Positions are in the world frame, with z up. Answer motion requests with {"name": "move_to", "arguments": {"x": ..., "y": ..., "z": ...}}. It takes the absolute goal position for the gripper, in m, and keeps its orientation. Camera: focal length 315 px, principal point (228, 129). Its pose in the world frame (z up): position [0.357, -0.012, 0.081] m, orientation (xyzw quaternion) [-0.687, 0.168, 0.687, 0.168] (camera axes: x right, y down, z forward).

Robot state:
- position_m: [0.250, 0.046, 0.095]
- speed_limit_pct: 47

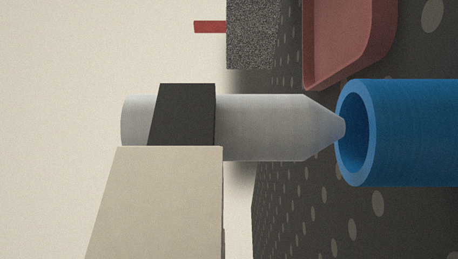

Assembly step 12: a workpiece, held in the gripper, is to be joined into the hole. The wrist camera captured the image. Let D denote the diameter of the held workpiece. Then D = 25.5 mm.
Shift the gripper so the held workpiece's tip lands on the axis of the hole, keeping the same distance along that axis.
{"name": "move_to", "arguments": {"x": 0.251, "y": 0.044, "z": 0.095}}
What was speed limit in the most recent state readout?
47%
